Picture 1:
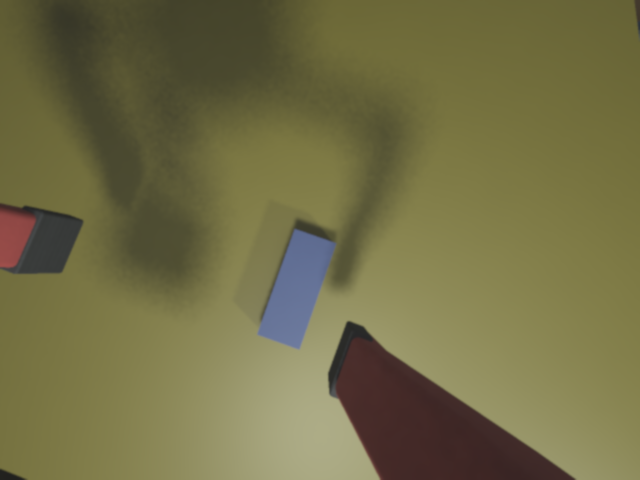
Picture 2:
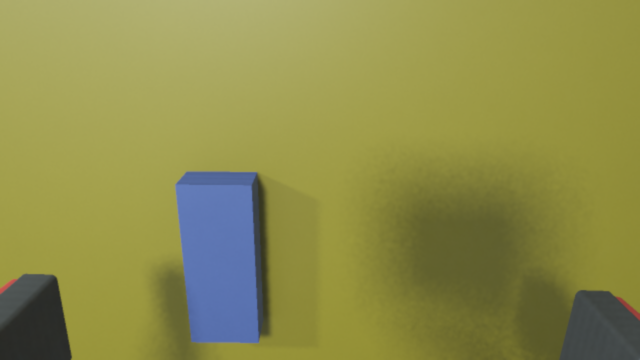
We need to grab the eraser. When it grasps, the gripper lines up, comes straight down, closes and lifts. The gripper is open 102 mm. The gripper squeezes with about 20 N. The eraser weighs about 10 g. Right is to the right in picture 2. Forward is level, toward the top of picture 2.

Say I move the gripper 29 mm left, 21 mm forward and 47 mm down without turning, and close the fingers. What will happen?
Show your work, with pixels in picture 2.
Open fingertips: [38, 152] and [395, 162]
Their height above the table: 4 mm
Way in: clear.
The fingers overlap it by 7 mm from their tips.
Width at the pads: 20 mm
Once gripped, the pads press on it head-on.
Weight: about 10 g
Center of mass: [223, 259], 26 mm horizontally from the middle of where it's gripped
The pads can hold that.
Answer: It's held firmly, and lifts cleanly.

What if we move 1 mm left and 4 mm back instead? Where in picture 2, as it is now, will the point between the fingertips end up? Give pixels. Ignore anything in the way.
[308, 339]

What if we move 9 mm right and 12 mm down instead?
[355, 291]

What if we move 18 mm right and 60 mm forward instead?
[427, 16]

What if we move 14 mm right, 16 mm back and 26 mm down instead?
[367, 312]

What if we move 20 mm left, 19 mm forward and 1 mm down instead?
[214, 239]
